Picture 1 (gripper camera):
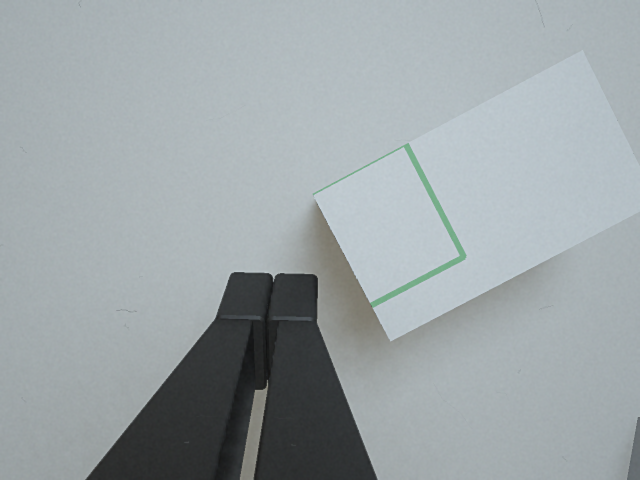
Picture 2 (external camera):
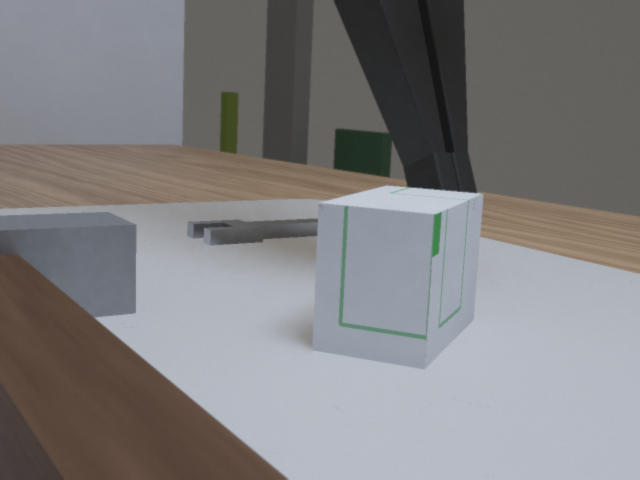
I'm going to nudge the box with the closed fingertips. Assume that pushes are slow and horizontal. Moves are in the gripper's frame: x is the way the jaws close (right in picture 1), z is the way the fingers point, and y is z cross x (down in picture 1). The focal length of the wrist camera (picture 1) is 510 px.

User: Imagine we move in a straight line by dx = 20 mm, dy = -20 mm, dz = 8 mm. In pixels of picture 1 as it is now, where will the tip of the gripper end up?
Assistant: (365, 216)

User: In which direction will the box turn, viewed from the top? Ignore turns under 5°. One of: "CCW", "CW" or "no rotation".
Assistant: CW

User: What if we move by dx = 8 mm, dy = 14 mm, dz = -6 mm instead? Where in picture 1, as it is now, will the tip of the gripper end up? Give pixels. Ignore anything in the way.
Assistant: (309, 373)
